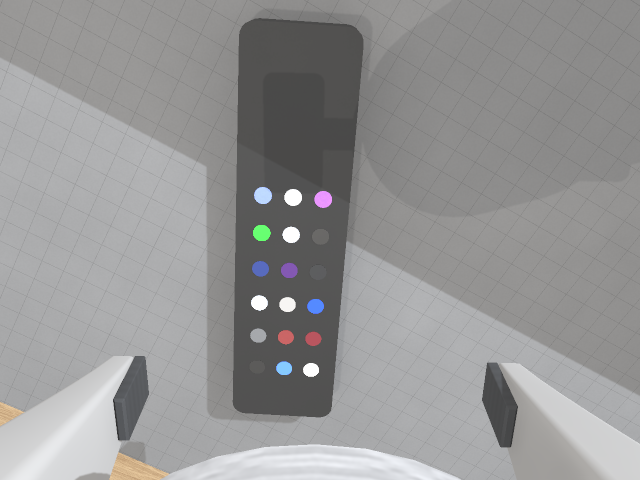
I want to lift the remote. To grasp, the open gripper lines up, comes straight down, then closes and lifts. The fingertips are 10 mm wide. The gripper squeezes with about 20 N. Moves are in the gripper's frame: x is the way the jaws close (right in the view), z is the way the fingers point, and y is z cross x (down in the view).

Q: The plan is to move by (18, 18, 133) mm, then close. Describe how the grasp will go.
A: A finger hits the remote on the way in.
